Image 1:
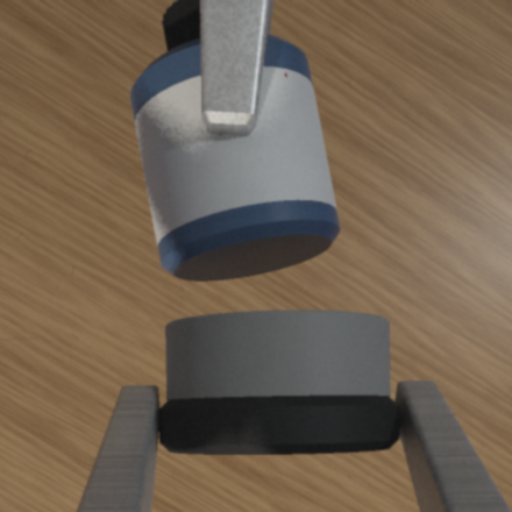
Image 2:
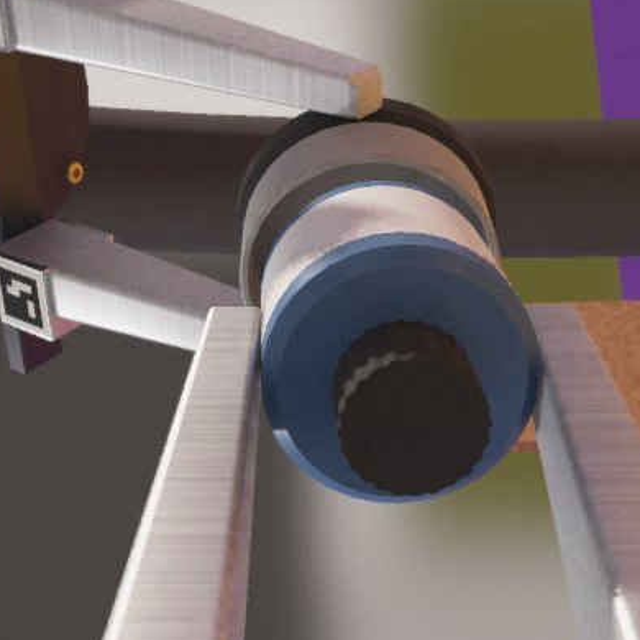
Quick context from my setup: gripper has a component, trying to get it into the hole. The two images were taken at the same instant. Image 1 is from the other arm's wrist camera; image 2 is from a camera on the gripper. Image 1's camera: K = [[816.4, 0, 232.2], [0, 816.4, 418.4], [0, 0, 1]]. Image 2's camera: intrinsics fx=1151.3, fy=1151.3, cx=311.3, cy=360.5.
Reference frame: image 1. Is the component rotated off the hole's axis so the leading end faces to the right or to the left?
Right
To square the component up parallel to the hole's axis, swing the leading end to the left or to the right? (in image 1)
Left
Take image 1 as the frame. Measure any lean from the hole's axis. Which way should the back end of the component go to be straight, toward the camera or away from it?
Toward the camera, by 2°.
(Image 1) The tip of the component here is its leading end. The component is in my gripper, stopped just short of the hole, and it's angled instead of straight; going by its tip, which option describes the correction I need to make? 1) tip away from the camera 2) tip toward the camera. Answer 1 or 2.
1
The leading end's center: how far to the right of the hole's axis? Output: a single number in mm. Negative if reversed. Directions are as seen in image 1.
-4.4
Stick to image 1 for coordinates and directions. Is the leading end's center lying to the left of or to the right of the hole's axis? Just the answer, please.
Left
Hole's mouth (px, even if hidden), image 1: (276, 324)
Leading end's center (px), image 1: (252, 259)
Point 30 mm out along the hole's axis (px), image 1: (273, 167)
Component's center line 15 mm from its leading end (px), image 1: (238, 183)
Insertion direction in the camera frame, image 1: [0.02, 1.00, 0.00]
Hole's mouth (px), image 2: (370, 277)
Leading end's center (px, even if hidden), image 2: (375, 290)
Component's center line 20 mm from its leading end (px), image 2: (389, 337)
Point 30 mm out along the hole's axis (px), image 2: (380, 377)
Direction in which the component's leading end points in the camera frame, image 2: [-0.04, -0.38, 0.93]
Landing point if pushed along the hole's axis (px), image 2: (371, 253)
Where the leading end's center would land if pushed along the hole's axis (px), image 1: (253, 324)
